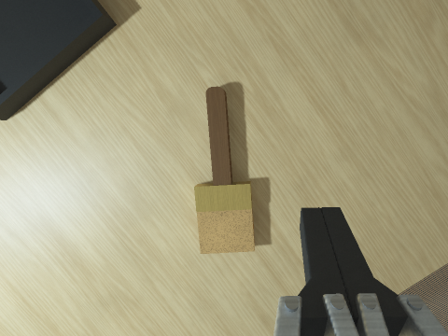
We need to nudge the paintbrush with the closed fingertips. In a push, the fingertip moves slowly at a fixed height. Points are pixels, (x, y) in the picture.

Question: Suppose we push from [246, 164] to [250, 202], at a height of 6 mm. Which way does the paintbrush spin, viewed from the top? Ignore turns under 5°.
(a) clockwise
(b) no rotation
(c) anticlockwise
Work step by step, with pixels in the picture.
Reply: In the picture, it goes mostly down.
The center of mass is at [223, 189].
The push's line passes right of the center of mass.
Pushing down, right of the center of mass, turns it clockwise.
Answer: a
